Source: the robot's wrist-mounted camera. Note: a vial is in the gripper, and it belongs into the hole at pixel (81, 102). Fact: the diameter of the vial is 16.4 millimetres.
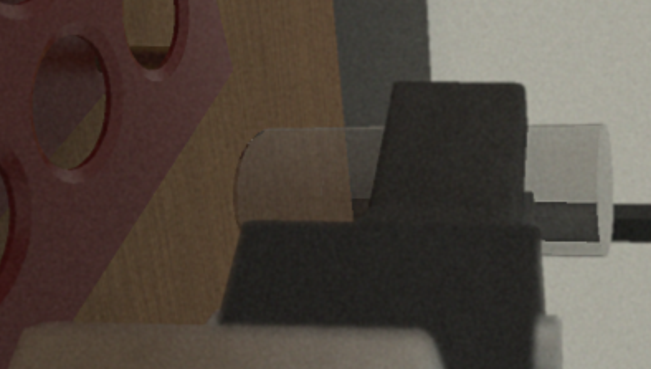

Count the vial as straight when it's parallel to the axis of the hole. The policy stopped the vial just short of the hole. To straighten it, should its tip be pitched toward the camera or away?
Its tip should be pitched toward the camera.
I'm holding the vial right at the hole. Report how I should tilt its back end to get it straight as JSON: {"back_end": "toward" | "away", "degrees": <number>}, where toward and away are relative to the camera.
{"back_end": "away", "degrees": 9}
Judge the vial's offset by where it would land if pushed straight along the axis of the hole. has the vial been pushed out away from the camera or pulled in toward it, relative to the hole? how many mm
pushed out away from the camera, 3.7 mm
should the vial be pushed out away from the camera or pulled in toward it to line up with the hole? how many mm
pulled in toward the camera, 3.7 mm
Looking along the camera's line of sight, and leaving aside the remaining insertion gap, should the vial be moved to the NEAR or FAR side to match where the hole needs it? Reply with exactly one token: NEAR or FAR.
NEAR
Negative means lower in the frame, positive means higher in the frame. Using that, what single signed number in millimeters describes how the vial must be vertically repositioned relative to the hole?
+11.1 mm
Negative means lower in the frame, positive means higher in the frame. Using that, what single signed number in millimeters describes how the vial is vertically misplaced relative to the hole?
-11.1 mm
